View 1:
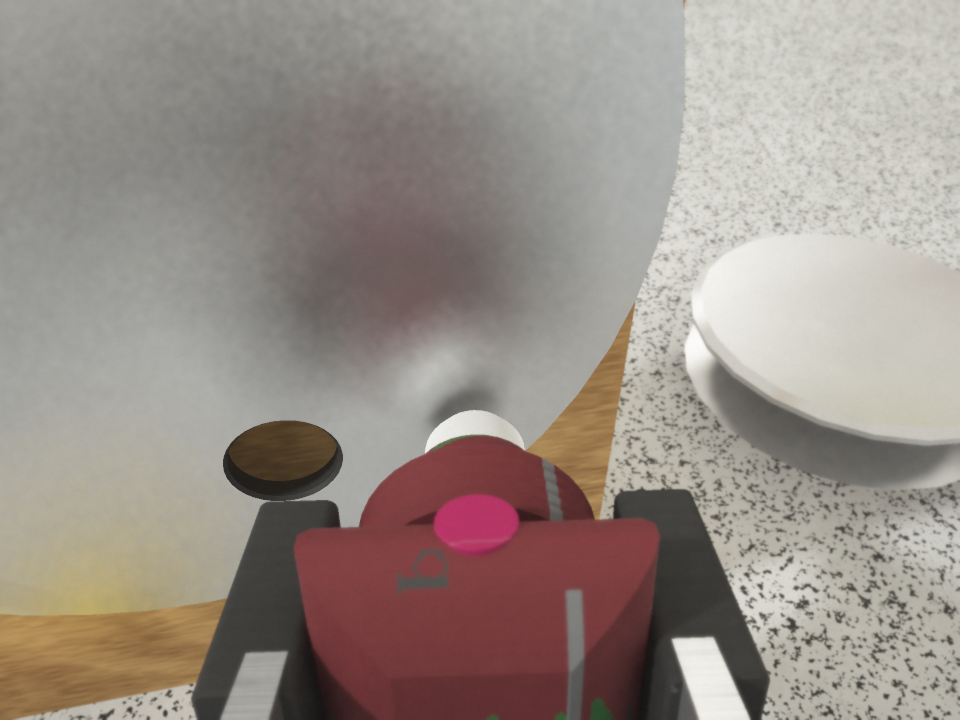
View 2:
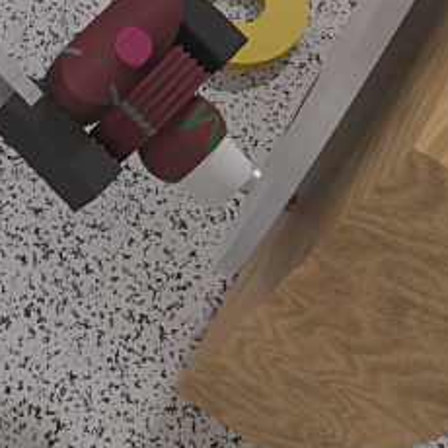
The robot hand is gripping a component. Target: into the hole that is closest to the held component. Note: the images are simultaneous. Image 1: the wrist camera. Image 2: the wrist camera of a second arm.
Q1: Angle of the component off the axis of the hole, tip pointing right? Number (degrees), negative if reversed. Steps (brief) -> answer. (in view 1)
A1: Tip at [474, 444]
30 mm back along its center line: [478, 582]
If it were straight, that would be at [523, 611]
The difference has a component of 43.4 px left
At about 7.9 px/mm, that's 43.4 / 7.9 = 5.5 mm
Its tail end leans asin(5.5 / 30) = 11° that way, so its tip points right
So: 11
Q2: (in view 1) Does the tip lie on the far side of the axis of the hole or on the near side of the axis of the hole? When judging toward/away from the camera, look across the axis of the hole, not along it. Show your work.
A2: View 1: tip at [474, 444], hole at [284, 462]
View 2: tip at [232, 190], hole at [302, 103]
Let g be the gap along the axis, d the offset away from view 1's camera, and s the offset to the right in view 1
s ≈ 29.7 mm
In view 1 it looks -0.9 mm out along the axis: 0.73 g + 0.68 d - 0.11 s = -0.9
In view 2 it looks 3.7 mm out along the axis: 1.0 g + 0.02 d - 0.01 s = 3.7
Solving: g = 4.0 mm, d = -0.8 mm
So: Near side
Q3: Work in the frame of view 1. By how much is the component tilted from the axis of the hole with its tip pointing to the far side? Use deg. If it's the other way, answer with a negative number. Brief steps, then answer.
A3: If it were straight, the component would be seen about 48° from end-on
It's seen about 34° from end-on
Its tail end leans 48 - 34 = 14° to the near side, so its tip points to the far side
So: 14
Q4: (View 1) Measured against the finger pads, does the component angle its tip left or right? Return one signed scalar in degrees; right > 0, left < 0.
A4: 0
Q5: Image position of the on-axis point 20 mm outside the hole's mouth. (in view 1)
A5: [287, 569]
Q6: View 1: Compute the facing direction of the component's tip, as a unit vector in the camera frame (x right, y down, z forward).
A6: [-0.02, -0.47, 0.88]
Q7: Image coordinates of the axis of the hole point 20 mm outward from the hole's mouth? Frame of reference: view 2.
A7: [230, 61]
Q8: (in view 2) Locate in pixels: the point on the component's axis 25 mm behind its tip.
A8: [156, 113]
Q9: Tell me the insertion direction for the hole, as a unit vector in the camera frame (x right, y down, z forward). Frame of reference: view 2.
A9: [0.84, 0.49, -0.22]
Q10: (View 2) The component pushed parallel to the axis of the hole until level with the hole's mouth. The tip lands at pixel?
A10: [248, 199]
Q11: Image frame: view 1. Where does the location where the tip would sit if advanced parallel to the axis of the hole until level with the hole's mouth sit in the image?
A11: [469, 426]
